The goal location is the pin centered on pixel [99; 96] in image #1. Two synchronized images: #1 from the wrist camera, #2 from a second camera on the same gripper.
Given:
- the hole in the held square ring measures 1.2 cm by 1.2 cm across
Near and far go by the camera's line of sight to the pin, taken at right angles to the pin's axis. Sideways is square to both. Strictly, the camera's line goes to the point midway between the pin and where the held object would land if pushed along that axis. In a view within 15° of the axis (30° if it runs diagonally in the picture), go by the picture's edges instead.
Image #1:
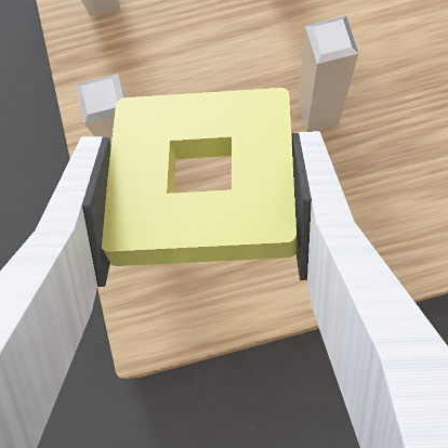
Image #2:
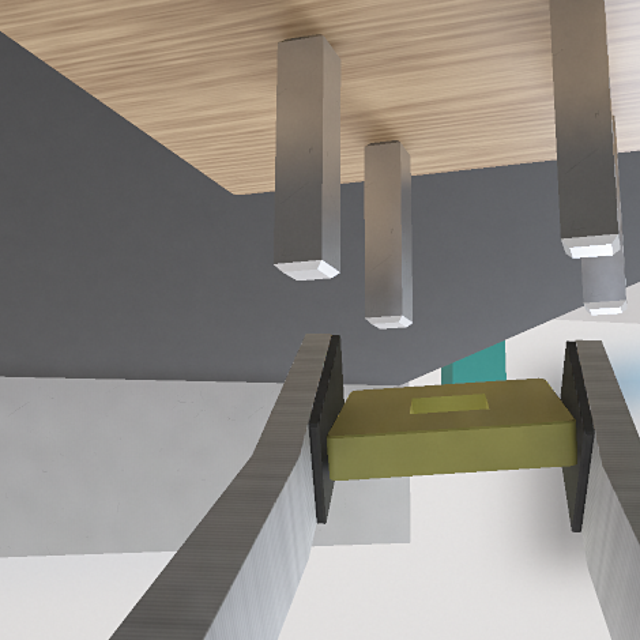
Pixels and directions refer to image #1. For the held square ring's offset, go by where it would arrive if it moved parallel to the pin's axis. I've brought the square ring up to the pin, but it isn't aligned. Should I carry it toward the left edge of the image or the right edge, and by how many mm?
The left edge, 11.3 mm
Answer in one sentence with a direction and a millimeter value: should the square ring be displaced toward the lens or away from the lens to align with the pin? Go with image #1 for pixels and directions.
It should be displaced 43.5 mm away from the lens.
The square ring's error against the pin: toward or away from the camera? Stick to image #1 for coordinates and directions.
Toward
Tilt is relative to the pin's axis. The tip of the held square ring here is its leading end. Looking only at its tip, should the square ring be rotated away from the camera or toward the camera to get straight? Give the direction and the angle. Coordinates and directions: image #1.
Away from the camera, 16.6°
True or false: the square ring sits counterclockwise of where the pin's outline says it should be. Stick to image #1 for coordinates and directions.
False.
